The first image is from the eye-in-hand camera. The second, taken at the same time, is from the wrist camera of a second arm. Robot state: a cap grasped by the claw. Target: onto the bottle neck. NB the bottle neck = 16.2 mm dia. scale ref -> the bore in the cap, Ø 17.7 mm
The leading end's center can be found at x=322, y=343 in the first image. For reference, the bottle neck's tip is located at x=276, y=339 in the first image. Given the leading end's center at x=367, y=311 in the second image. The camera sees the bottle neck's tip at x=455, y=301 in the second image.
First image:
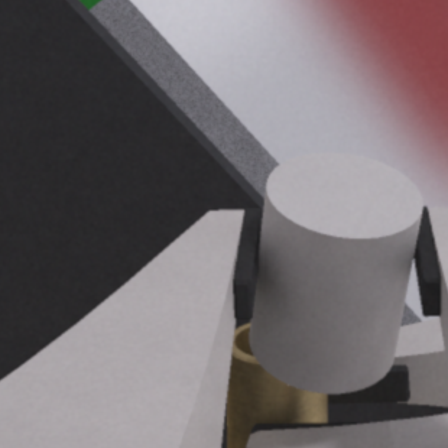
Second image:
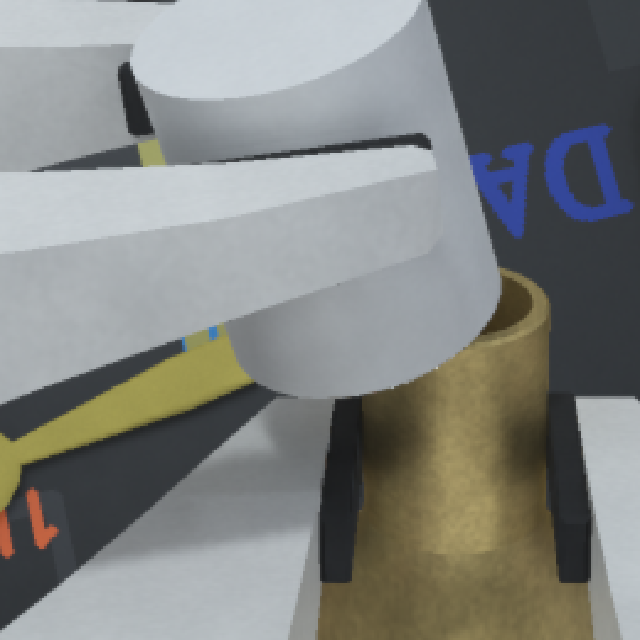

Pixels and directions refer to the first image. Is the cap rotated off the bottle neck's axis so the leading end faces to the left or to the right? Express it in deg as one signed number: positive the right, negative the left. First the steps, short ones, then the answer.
Leading end at x=322, y=343
20 mm back along its center line: x=338, y=233
If it were straight, that would be at x=321, y=217
The difference has a component of 16.2 px to the right
At about 6.89 px/mm, that's 16.2 / 6.89 = 2.4 mm
Its rear end leans asin(2.4 / 20) = 7° that way, so its leading end points to the left
Final answer: -7

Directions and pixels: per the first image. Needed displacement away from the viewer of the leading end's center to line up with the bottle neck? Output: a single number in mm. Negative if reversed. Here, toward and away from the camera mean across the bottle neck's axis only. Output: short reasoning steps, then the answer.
The first image: leading end at x=322, y=343, bottle neck at x=276, y=339
The second image: leading end at x=367, y=311, bottle neck at x=455, y=301
Let g be the gap along the axis, d the offset away from the first image's camera, and s the offset to the right in the first image
s ≈ 7.1 mm
In the first image it looks -0.7 mm out along the axis: 0.9 g + 0.43 d - 0.01 s = -0.7
In the second image it looks -7.0 mm across the axis (right is positive): 0.99 d + 0.14 s = -7.0
Solving: g = 3.2 mm, d = -8.1 mm
Final answer: 8.1

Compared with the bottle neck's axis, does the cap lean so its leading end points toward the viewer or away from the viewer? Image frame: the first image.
Away

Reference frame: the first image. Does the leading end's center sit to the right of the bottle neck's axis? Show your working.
Leading end at x=322, y=343, bottle neck at x=276, y=339
Gap along the axis ≈ 3.1 mm
Pushed straight on, it lands at x=322, y=362
Its miss has a component of 45.7 px to the right
Scale that way ≈ 6.46 px/mm
Offset = 45.7 / 6.46 = 7.1 mm
Final answer: Yes

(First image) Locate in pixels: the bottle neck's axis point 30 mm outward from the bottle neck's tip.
x=273, y=157

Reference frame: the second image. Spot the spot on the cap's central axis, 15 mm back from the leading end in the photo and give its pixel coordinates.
x=318, y=155

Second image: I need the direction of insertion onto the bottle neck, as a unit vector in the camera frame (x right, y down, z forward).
[0.00, 0.93, 0.37]

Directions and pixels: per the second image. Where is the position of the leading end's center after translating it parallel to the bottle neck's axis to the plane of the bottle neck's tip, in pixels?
x=368, y=346

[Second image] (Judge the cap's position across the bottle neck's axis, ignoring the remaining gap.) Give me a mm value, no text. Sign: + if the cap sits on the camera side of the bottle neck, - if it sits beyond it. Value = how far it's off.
7.9

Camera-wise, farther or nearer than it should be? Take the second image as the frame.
Nearer

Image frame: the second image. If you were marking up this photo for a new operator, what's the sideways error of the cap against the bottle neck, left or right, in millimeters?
Left, 7.2 mm

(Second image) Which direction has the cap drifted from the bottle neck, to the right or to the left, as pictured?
It has drifted to the left.
